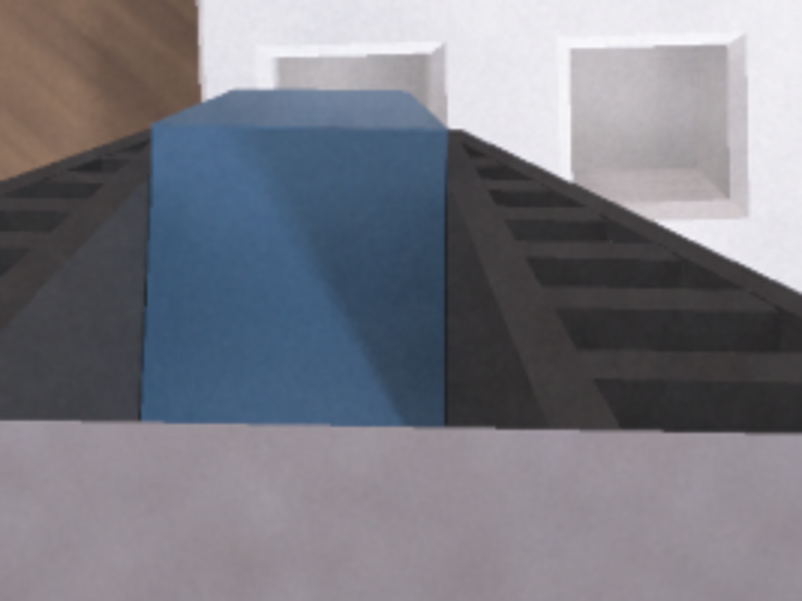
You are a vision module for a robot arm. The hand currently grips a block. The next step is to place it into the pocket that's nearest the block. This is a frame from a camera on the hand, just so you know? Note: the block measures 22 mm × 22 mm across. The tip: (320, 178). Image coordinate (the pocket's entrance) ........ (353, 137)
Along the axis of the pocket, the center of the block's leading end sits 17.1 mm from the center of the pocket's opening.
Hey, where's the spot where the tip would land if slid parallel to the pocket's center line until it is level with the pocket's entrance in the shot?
(324, 138)
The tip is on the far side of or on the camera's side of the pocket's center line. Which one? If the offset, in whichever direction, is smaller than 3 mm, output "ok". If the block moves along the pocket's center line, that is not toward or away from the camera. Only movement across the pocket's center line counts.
ok
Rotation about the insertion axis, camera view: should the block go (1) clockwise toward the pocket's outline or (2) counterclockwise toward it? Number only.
2
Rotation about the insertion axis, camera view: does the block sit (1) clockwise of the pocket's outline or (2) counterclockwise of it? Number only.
1
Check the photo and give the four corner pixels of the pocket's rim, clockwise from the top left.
(270, 60), (431, 55), (436, 214), (276, 219)
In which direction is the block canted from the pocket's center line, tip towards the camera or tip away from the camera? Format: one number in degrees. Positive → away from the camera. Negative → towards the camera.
11
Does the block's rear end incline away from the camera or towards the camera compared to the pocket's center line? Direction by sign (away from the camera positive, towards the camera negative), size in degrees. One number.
-11
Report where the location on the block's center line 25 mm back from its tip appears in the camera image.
(312, 211)
